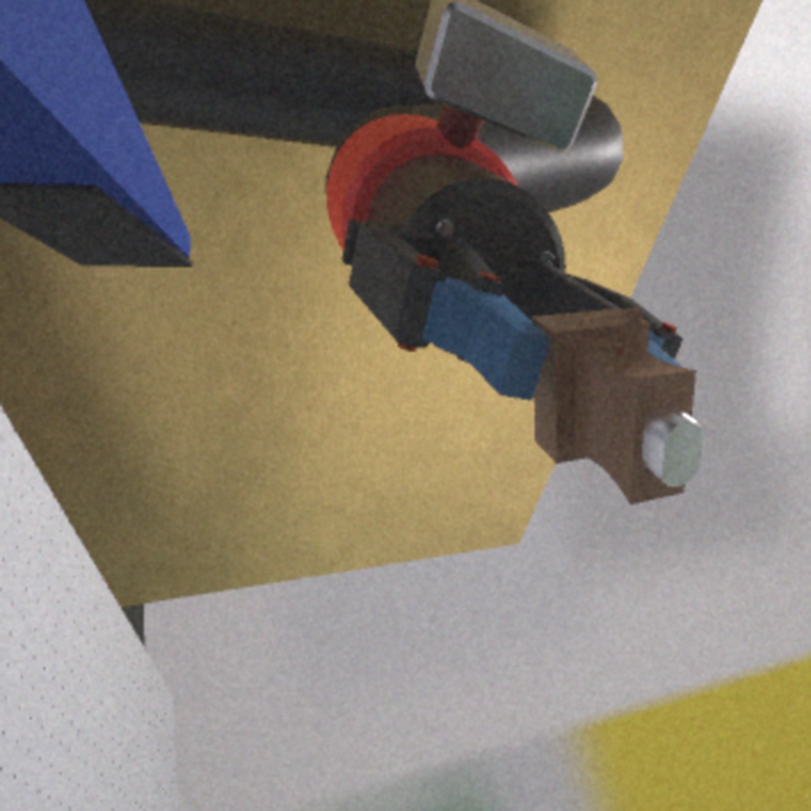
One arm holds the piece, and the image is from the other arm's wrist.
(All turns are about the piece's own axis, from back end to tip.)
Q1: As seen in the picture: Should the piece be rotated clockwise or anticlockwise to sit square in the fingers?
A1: clockwise
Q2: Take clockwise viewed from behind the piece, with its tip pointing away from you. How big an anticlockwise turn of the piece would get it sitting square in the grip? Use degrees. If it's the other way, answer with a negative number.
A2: 18
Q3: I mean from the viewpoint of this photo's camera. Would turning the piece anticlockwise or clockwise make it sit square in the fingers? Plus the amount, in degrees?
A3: clockwise, 18°
